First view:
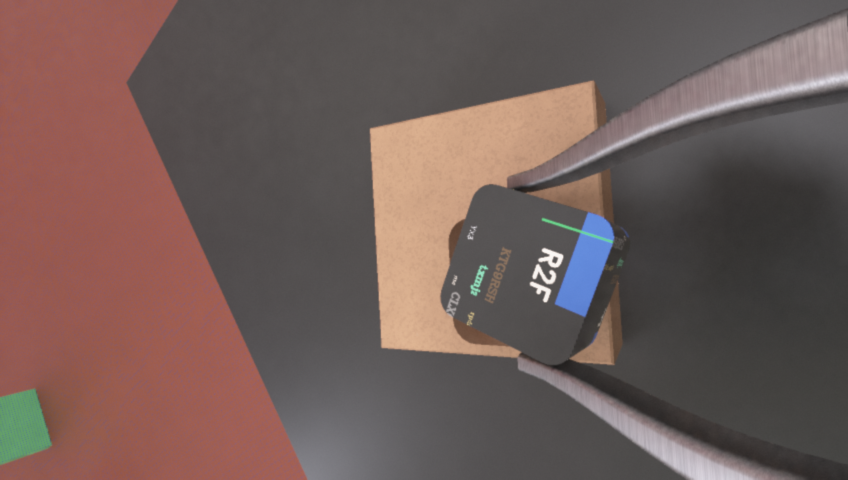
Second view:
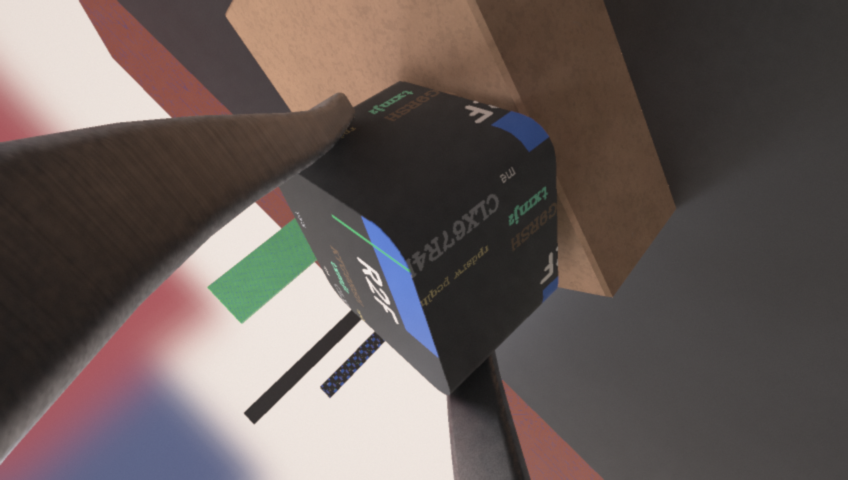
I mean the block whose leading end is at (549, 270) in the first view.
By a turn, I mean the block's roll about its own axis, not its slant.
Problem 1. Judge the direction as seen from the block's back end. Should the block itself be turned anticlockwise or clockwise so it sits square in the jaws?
Anticlockwise
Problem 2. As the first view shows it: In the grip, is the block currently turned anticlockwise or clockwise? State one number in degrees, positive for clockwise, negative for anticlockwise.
22
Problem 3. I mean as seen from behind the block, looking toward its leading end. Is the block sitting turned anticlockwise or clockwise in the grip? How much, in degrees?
Clockwise, 22°
